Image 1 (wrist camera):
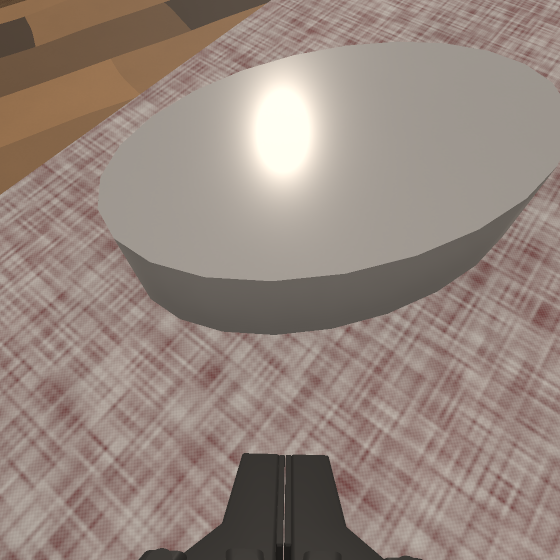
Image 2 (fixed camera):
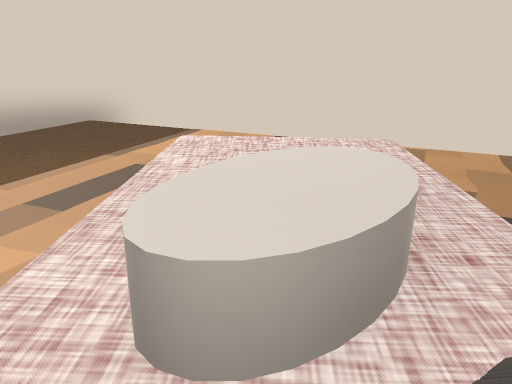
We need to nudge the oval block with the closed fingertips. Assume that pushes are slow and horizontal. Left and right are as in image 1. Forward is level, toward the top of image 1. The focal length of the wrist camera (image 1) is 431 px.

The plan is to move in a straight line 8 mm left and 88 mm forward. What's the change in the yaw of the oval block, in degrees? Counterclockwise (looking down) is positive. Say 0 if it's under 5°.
-23

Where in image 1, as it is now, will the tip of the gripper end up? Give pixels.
(260, 191)
